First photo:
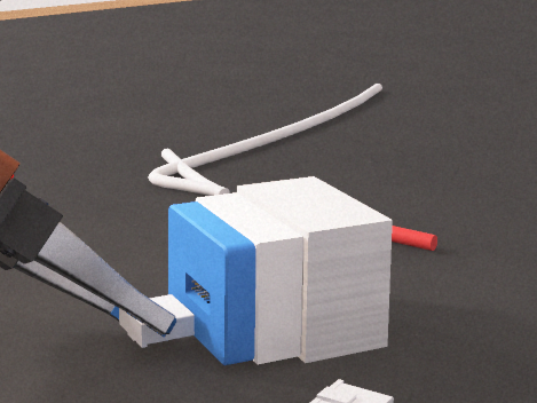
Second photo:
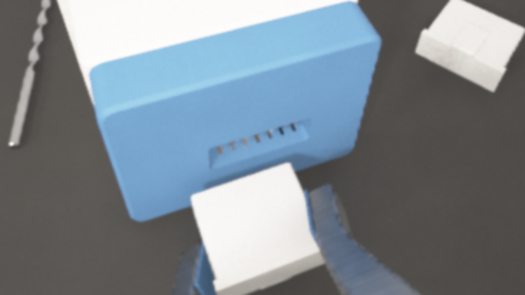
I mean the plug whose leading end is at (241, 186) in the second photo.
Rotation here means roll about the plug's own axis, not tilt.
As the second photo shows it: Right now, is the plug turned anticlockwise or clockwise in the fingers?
Clockwise
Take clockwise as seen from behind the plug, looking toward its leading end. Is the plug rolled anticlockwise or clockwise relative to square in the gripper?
Clockwise
